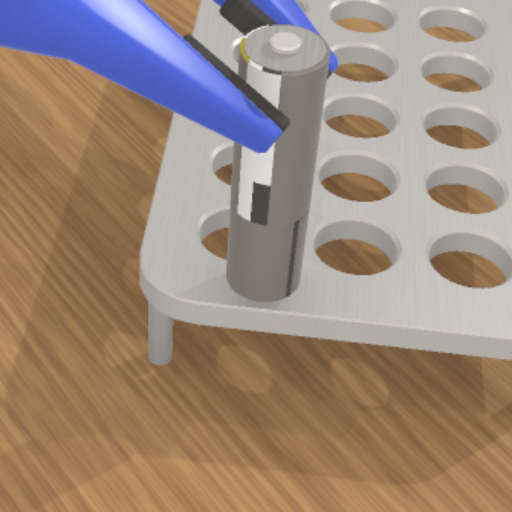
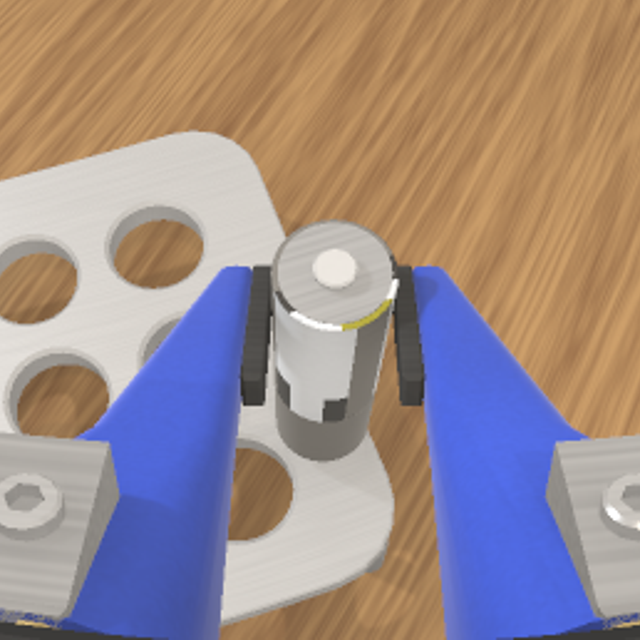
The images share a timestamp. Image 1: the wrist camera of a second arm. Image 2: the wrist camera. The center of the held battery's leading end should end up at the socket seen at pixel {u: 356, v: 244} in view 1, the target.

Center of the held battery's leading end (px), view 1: (263, 277)
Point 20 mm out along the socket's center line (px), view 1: (371, 163)
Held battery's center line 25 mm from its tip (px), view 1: (272, 173)
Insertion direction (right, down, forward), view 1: [-0.05, 0.68, 0.73]
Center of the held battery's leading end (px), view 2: (322, 419)
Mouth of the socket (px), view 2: (192, 359)
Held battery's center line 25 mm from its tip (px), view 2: (327, 358)
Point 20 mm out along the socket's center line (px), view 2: (176, 306)
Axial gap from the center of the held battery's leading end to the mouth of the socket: 3 mm
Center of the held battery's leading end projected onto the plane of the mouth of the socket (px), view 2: (322, 425)
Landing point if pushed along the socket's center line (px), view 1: (261, 287)
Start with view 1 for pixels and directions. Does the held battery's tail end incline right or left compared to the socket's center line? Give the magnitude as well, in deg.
1° left
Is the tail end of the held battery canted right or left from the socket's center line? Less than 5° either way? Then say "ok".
ok
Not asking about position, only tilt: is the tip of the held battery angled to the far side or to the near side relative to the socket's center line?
Far side
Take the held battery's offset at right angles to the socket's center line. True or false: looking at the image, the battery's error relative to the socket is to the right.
False
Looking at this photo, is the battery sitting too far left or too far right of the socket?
It's sitting too far left.
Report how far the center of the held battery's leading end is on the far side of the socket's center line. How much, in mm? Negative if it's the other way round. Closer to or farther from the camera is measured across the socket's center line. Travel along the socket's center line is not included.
-17
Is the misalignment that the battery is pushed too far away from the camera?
No
